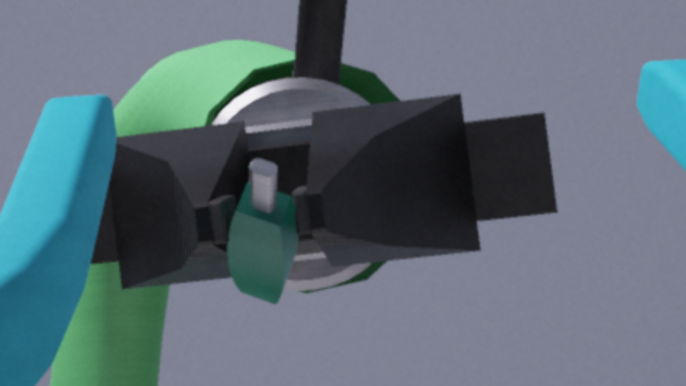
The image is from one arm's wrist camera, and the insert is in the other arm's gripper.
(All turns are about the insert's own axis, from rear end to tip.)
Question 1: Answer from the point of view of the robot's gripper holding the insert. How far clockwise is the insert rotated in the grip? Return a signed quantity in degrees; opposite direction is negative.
-24.0
